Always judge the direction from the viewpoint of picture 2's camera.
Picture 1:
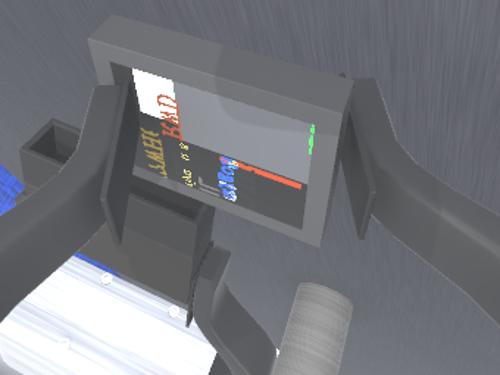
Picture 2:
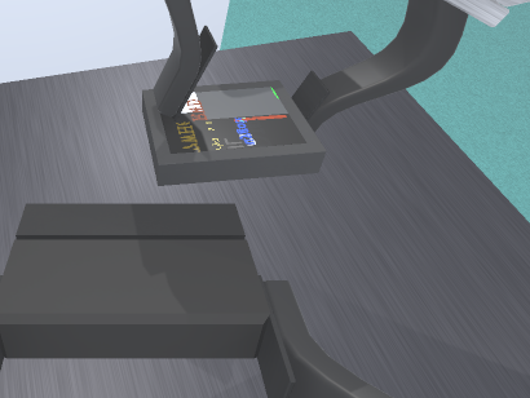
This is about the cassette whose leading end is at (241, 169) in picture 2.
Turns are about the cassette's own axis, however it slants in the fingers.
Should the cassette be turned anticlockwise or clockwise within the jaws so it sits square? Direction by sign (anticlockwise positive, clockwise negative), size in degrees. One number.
-25
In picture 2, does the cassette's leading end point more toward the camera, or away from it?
Toward
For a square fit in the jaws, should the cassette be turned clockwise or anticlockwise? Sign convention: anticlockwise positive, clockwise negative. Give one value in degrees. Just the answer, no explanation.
-25
